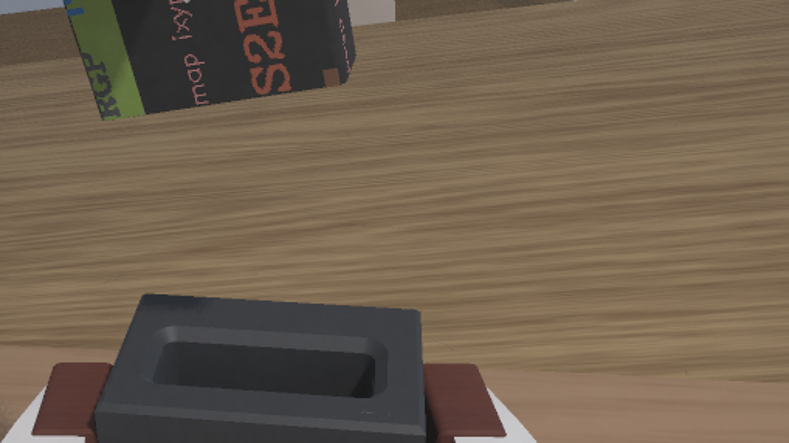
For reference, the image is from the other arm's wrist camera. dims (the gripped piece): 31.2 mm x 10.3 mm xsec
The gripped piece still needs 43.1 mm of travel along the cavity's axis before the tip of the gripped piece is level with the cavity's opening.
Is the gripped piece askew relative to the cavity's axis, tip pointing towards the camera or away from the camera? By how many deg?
0°

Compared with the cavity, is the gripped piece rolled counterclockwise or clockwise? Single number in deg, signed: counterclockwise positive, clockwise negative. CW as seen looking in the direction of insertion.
-6

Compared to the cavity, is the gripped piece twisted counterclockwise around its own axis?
no

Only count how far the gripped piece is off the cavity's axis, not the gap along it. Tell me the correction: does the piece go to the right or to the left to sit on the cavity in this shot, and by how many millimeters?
To the right, 5 millimeters

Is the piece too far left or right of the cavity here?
left

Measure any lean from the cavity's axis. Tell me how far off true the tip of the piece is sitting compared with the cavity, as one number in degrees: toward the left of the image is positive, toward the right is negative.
-13°

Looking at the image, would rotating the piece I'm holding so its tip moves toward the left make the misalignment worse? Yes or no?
No

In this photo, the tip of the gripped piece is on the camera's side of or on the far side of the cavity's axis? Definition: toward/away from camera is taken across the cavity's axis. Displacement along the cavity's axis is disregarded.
camera's side

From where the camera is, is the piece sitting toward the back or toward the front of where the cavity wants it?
front

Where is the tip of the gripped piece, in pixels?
(227, 87)

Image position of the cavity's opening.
(265, 360)

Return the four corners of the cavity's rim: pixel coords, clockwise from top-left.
(165, 331), (376, 344), (375, 391), (149, 376)

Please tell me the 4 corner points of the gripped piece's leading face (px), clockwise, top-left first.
(125, 90), (357, 53), (346, 84), (99, 122)

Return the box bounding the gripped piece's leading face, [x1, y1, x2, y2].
[99, 53, 357, 122]

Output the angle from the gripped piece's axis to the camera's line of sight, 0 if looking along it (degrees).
72°

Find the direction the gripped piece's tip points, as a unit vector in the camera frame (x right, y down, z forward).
[0.23, 0.79, 0.57]

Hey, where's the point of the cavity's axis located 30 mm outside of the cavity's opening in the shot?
(267, 175)

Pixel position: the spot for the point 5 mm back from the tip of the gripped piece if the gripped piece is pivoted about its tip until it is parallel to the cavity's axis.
(226, 46)

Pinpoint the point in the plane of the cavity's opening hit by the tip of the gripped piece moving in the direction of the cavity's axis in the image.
(231, 372)
